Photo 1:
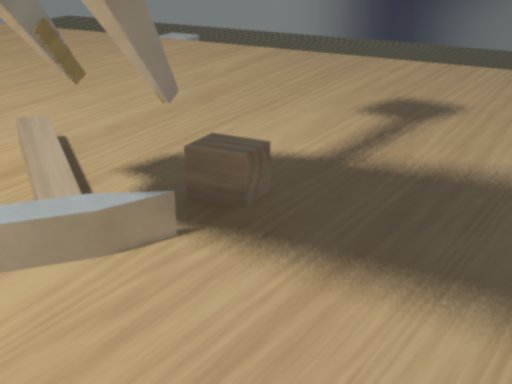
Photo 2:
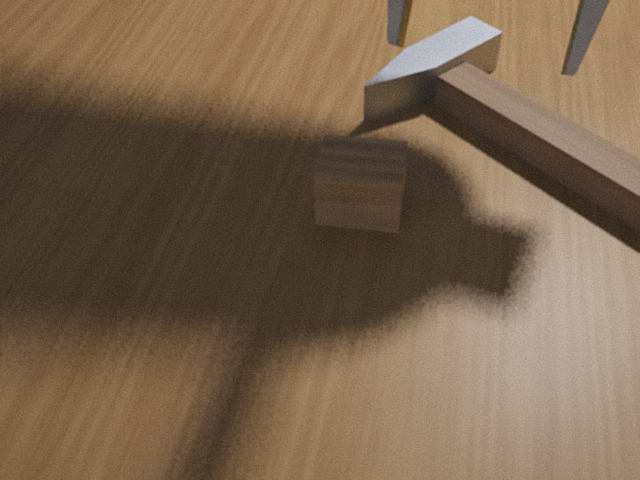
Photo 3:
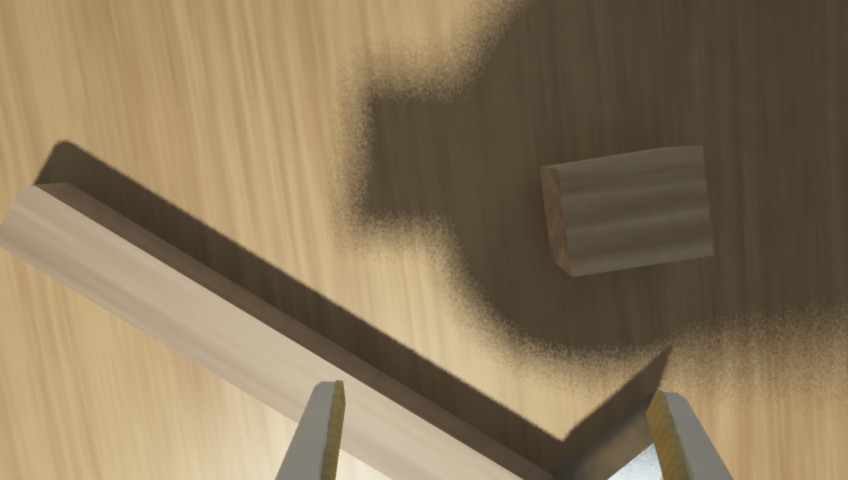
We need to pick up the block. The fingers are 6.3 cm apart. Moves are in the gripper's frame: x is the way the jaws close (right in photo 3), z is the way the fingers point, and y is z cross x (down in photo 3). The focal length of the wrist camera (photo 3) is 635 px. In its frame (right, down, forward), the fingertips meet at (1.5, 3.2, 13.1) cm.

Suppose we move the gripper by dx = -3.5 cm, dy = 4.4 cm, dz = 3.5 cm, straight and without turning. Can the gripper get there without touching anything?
No

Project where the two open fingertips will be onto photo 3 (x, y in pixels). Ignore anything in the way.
(248, 374) and (462, 381)

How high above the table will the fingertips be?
0.5 cm
